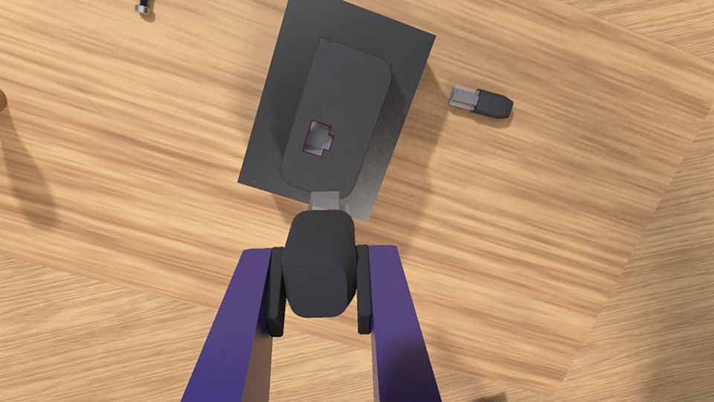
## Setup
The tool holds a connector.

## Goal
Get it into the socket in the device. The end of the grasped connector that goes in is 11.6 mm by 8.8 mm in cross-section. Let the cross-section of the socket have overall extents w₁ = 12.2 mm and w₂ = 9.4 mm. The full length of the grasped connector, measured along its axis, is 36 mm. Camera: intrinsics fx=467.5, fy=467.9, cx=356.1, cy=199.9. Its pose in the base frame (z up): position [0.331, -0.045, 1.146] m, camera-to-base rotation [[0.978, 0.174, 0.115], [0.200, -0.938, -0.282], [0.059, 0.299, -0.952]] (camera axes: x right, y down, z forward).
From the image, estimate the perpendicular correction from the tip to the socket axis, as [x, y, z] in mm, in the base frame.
[-4.8, 4.2, 0.0]

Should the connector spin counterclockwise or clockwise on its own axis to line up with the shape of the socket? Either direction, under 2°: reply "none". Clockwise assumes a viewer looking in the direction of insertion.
Clockwise

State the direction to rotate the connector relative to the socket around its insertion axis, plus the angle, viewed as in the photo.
clockwise, 20°

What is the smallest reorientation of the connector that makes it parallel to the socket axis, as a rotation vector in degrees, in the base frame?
[-2, 2, 0]

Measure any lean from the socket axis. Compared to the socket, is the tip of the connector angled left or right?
Right.

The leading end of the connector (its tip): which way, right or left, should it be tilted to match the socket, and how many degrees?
Left, 2°

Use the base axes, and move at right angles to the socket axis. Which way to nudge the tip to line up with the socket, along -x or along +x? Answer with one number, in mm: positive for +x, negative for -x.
-5

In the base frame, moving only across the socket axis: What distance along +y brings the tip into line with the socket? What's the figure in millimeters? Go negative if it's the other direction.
+4

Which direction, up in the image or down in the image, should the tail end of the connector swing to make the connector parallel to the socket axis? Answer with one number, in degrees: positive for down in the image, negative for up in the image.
-2

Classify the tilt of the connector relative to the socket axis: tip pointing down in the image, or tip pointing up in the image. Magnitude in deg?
Up, 2°

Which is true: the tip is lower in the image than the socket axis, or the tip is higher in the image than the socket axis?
Lower

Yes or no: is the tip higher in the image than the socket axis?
No

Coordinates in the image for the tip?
(326, 214)

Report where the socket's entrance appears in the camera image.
(316, 138)

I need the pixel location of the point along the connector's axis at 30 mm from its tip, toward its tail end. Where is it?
(319, 273)

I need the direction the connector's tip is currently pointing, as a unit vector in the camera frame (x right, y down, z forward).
[-0.02, -0.33, 0.94]

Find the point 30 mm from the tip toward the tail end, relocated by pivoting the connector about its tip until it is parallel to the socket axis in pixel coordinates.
(326, 268)

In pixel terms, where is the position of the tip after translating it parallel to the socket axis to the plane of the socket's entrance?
(326, 151)
